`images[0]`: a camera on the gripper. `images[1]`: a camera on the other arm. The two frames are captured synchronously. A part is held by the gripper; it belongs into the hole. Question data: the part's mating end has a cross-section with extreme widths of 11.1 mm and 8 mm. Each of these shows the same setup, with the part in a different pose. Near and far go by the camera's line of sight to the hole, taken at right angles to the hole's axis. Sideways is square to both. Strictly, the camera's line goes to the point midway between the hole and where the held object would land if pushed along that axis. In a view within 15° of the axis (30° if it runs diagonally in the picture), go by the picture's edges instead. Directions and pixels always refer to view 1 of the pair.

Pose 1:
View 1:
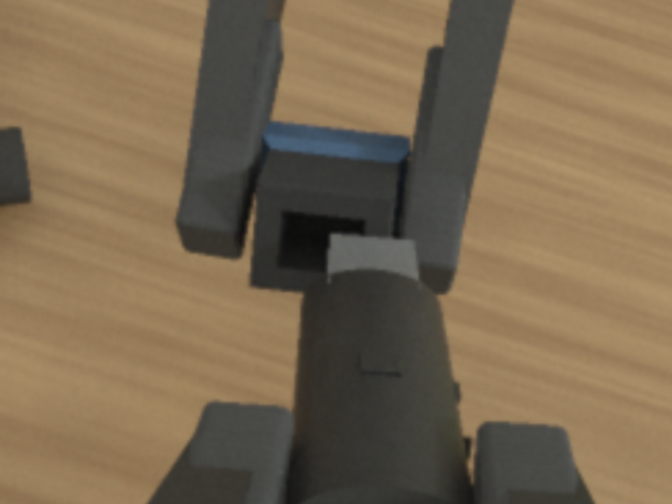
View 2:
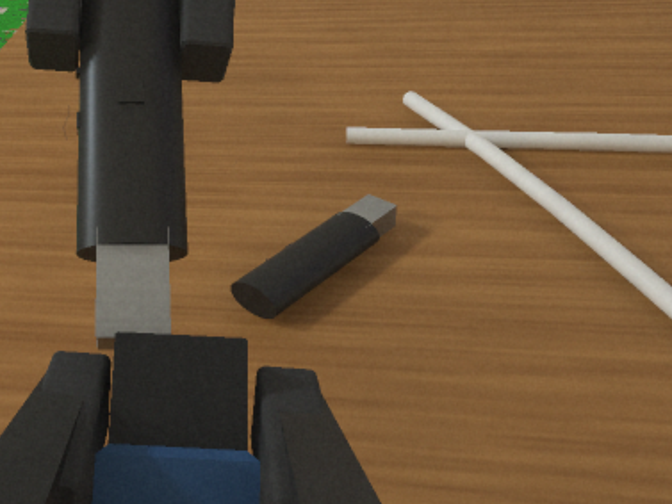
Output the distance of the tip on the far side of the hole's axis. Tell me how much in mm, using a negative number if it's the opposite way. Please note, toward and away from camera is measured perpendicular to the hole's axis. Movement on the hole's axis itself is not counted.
+1
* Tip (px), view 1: [369, 263]
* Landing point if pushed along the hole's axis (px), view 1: [369, 261]

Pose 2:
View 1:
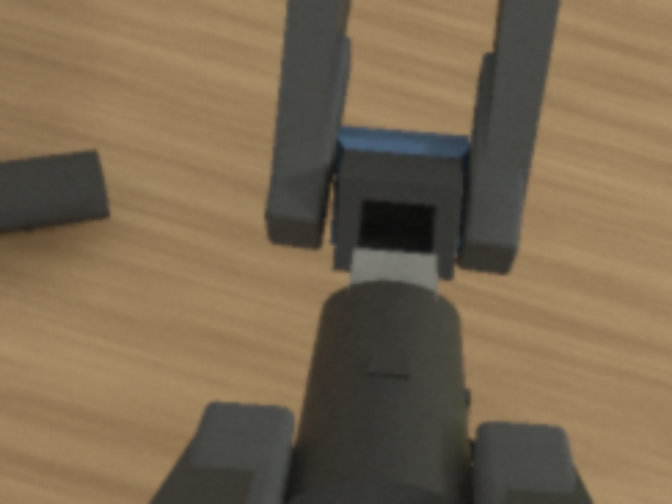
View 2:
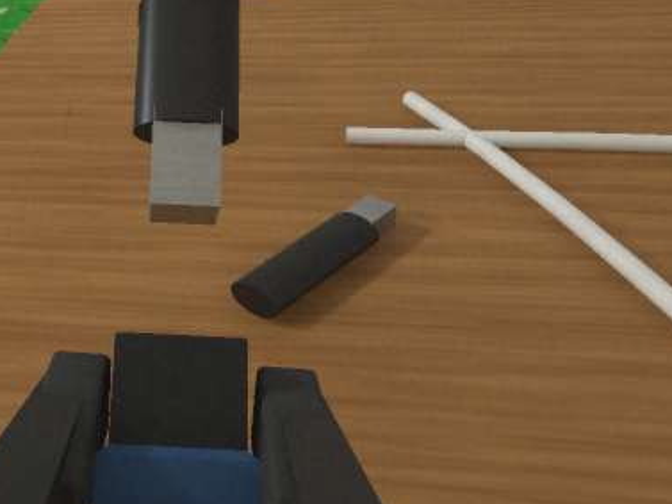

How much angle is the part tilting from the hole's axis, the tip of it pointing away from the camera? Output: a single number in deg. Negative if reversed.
0

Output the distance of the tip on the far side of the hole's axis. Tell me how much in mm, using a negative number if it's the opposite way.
0
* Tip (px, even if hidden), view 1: [393, 278]
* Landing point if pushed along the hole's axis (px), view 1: [396, 228]

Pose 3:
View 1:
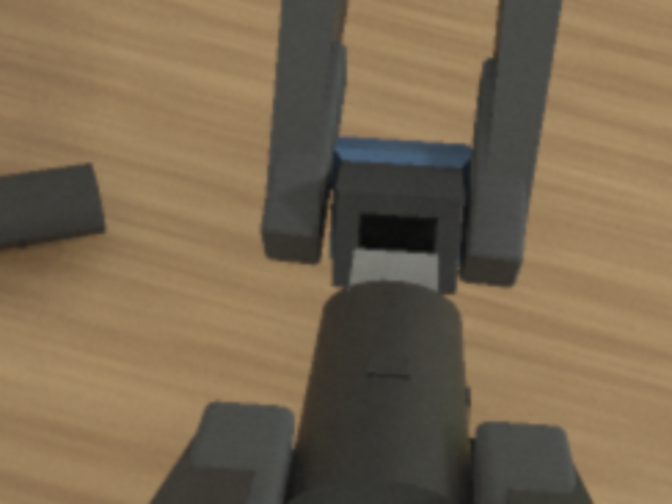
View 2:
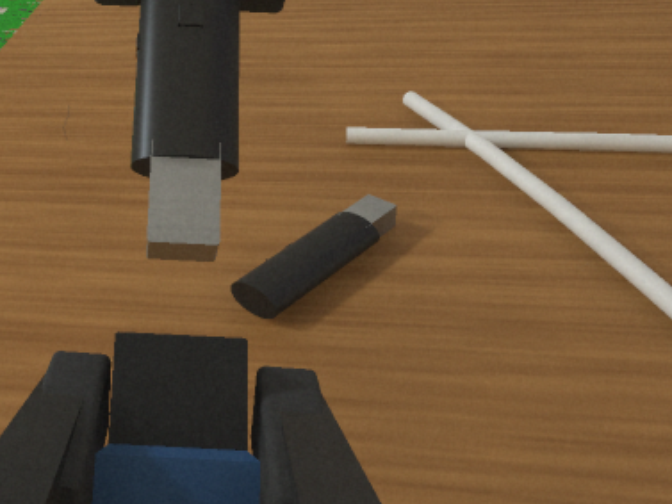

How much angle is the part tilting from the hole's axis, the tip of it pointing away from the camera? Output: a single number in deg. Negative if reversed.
0

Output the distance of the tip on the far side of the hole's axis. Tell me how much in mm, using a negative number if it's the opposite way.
0
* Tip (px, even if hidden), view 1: [394, 278]
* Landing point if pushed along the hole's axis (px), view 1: [396, 242]

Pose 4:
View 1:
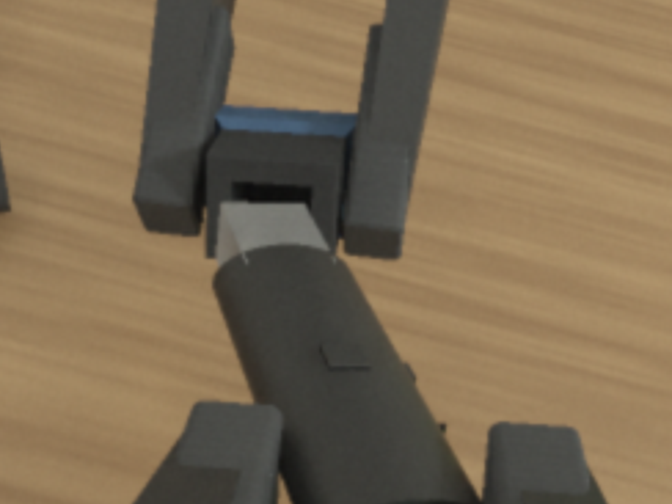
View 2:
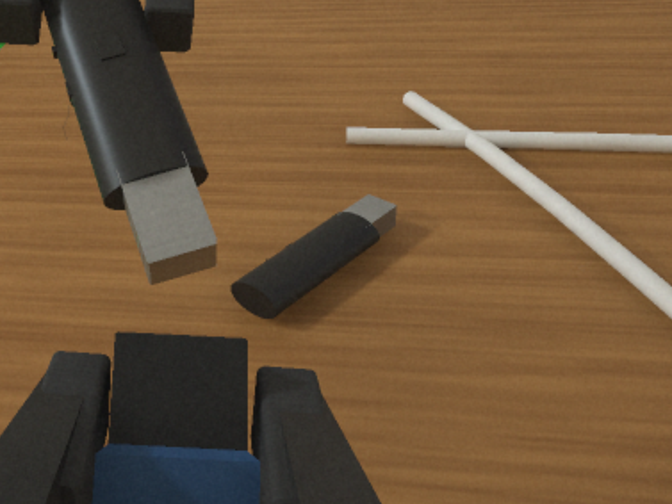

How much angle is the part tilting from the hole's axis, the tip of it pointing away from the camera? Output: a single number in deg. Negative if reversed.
-2

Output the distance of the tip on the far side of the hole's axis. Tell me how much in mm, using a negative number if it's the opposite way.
-1
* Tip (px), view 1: [258, 229]
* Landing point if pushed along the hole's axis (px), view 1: [269, 201]
